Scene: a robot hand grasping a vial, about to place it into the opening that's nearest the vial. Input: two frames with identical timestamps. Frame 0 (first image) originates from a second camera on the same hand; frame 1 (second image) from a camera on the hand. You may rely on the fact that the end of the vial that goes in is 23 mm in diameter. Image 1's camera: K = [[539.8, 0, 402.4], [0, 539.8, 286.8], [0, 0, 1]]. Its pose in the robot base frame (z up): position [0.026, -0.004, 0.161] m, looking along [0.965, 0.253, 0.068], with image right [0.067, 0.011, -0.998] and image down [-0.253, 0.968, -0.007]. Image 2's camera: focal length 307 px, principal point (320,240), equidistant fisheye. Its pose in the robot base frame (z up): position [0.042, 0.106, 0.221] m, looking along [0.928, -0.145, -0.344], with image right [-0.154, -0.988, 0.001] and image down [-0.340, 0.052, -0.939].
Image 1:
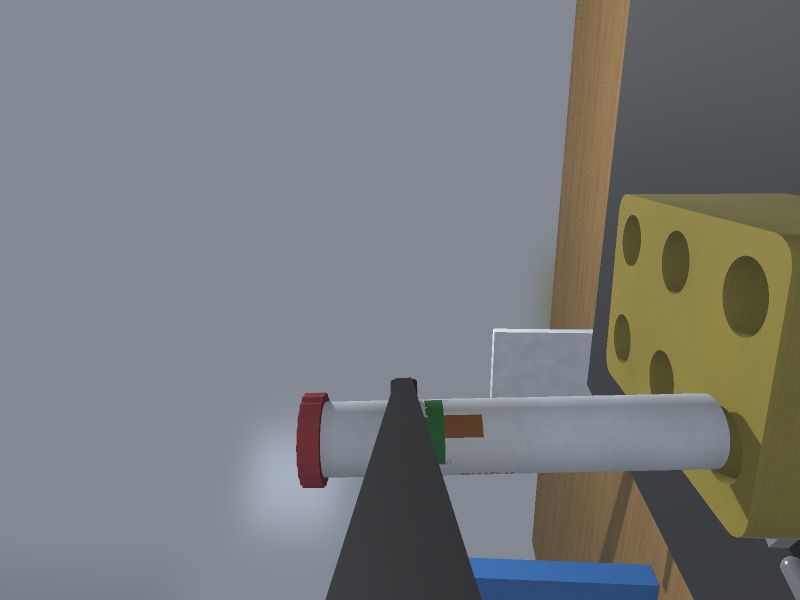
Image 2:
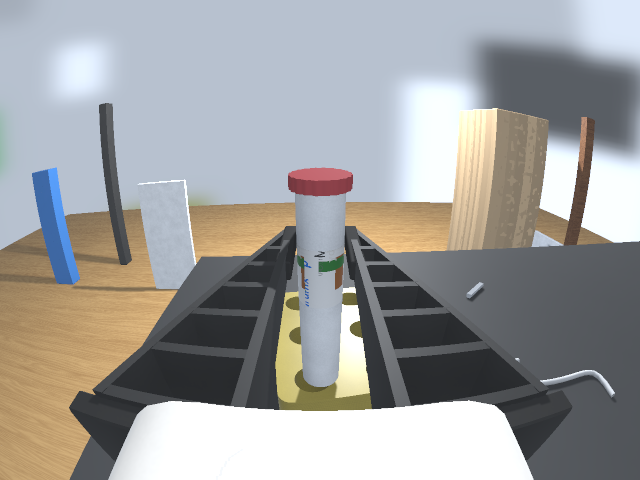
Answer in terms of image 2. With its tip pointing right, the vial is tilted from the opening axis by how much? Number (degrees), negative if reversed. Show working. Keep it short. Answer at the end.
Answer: Tip at (320,374)
50 mm back along its center line: (320,315)
If it were straight, that would be at (320,311)
The difference has a component of 0.4 px left
At about 1.81 px/mm, that's 0.4 / 1.81 = 0.2 mm
Its rear end leans asin(0.2 / 50) = 0° that way
Answer: 0
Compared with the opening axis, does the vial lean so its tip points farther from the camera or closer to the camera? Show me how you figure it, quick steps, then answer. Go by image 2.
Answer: Tip at (320,374)
50 mm back along its center line: (320,315)
If it were straight, that would be at (320,311)
The difference has a component of 3.4 px closer to the camera
At about 1.0 px/mm, that's 3.4 / 1.0 = 3.4 mm
Its rear end leans asin(3.4 / 50) = 4° that way, so its tip points farther from the camera
Answer: Farther
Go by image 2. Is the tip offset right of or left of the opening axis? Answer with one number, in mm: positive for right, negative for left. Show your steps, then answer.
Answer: Tip at (320,374), opening at (312,378)
Gap along the axis ≈ 3.9 mm
Pushed straight in, it lands at (320,378)
Its miss has a component of 7.8 px right
Scale that way ≈ 1.53 px/mm
Offset = 7.8 / 1.53 = 5.1 mm
Answer: +5.1
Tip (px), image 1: (711,430)
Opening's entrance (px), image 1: (721,444)
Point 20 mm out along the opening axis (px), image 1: (656,442)
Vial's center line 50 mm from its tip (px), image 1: (551,434)
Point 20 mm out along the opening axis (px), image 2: (312,356)
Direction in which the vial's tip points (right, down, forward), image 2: [0.00, 0.91, 0.41]
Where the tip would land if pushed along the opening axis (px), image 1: (724,430)
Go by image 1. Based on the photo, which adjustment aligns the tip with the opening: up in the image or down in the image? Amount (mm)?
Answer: Down, 4.1 mm
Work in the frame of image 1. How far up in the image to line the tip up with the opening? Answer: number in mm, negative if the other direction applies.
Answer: -4.1
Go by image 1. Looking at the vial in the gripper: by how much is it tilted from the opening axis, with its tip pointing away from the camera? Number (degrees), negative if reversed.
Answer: +3
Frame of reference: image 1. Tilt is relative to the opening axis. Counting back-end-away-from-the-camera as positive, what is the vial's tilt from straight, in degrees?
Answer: -3 degrees
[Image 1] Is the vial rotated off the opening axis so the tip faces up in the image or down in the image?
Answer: Up
